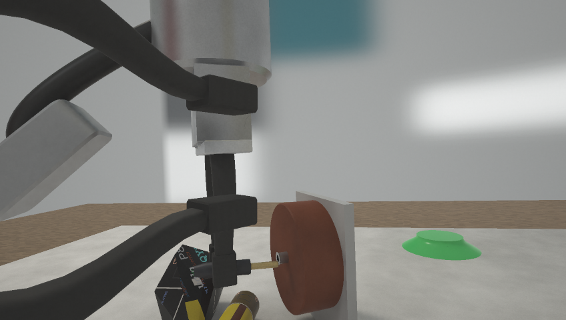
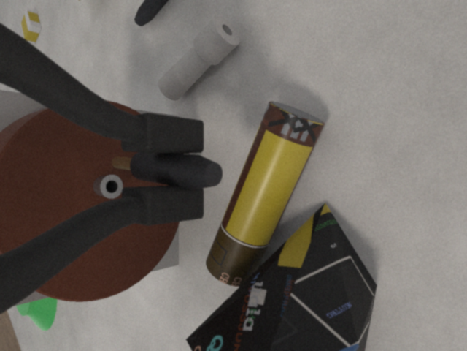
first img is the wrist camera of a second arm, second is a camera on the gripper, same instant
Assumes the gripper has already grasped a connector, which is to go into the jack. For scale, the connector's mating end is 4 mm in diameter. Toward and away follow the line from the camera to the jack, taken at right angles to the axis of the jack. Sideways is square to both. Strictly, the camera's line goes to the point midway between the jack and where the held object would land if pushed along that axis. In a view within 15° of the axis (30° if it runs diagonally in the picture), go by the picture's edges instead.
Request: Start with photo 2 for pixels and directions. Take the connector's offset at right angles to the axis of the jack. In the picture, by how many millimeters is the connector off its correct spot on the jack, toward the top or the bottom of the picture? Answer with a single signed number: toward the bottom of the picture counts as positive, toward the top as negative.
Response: -8.6 mm

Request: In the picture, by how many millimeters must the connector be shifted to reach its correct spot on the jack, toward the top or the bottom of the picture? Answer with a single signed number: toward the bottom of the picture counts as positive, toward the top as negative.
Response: +8.6 mm

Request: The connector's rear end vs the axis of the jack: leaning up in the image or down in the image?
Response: down

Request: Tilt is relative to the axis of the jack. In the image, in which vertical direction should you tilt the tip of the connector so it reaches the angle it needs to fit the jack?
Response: Down

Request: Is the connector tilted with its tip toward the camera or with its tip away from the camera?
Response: It's tilted 2° with its tip away from the camera.

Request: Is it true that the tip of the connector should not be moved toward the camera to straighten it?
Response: No
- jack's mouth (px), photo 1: (277, 258)
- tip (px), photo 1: (278, 264)
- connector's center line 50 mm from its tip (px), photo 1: (196, 271)
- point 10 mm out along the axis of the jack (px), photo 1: (263, 260)
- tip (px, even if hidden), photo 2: (116, 162)
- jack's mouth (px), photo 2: (111, 186)
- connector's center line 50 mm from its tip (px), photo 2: (210, 173)
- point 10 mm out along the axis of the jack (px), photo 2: (126, 187)
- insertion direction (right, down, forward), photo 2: [-0.73, -0.01, 0.68]
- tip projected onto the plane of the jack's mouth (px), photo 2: (112, 162)
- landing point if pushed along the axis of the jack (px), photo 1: (282, 263)
